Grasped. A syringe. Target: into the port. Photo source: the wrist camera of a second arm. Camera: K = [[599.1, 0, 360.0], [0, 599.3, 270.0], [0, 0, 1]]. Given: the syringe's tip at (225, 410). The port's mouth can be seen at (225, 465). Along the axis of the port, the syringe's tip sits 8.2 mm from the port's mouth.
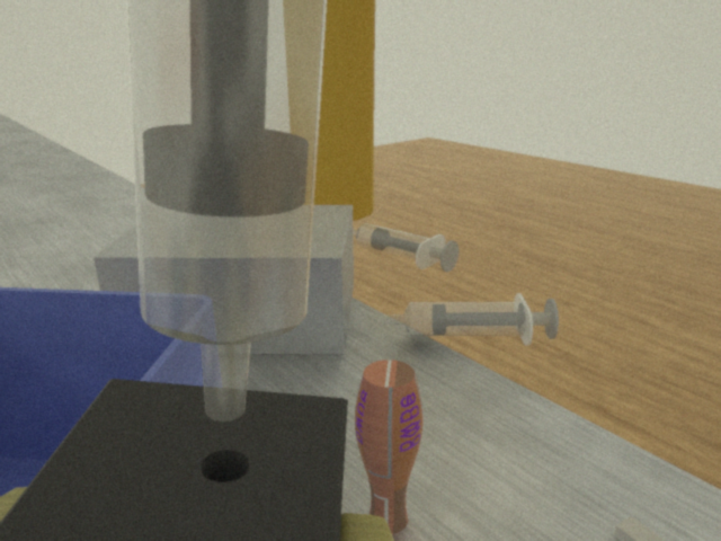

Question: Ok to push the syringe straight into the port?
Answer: Yes. It's lined up and straight, so push it straight in.

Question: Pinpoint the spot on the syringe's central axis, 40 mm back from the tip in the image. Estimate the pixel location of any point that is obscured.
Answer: (229, 56)

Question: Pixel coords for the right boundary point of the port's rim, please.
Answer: (250, 464)

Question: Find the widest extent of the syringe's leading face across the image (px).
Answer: 39 px

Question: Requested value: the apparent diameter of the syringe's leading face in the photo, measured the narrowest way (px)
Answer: 22 px

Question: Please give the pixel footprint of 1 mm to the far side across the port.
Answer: 5.3

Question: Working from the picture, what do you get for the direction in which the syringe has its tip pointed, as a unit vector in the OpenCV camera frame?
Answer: [-0.09, 0.93, 0.36]

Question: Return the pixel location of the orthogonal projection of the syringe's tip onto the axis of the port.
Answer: (226, 409)

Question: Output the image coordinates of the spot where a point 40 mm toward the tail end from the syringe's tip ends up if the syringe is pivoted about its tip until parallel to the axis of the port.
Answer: (229, 56)

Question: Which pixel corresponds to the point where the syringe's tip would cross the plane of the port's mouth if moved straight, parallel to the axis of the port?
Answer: (224, 466)
